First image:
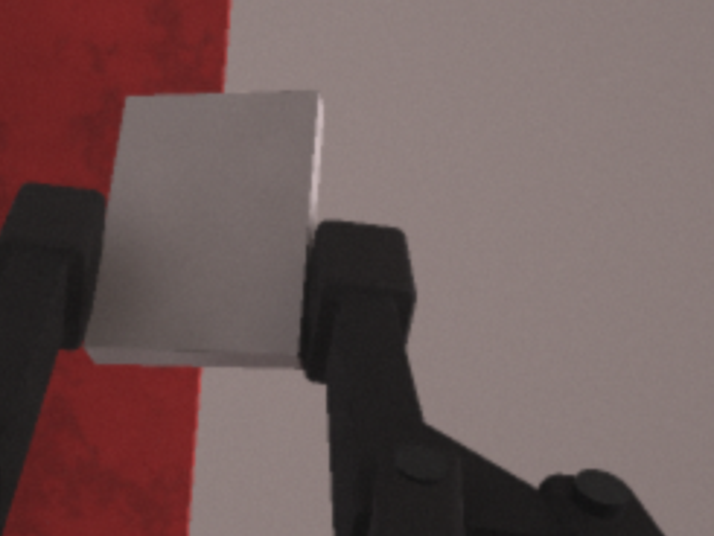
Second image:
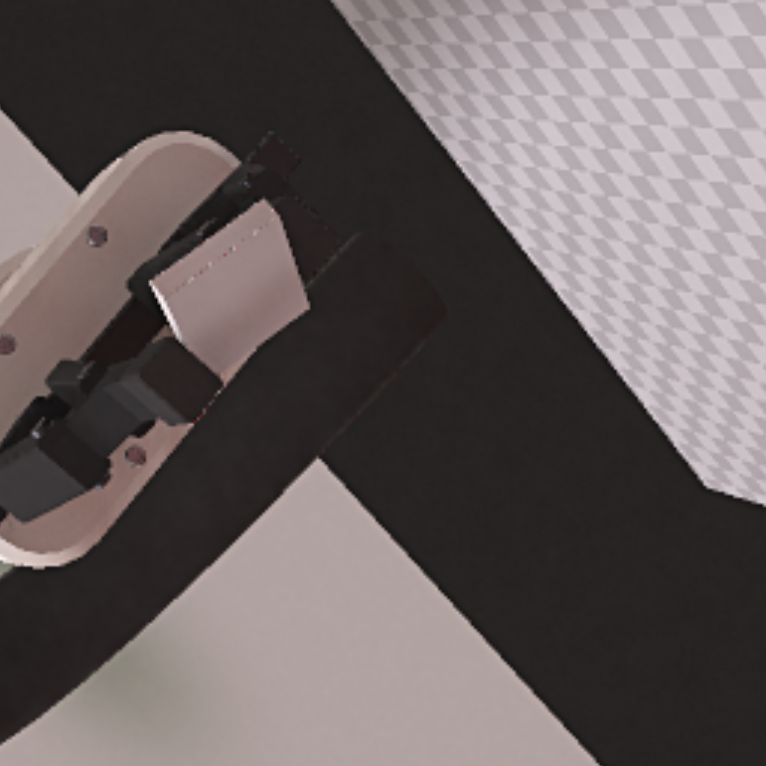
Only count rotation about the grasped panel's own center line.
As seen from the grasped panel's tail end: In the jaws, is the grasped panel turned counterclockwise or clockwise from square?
counterclockwise
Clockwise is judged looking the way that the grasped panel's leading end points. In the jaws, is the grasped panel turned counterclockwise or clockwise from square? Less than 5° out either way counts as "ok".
counterclockwise
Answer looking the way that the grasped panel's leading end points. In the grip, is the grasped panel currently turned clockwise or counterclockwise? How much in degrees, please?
counterclockwise, 15°
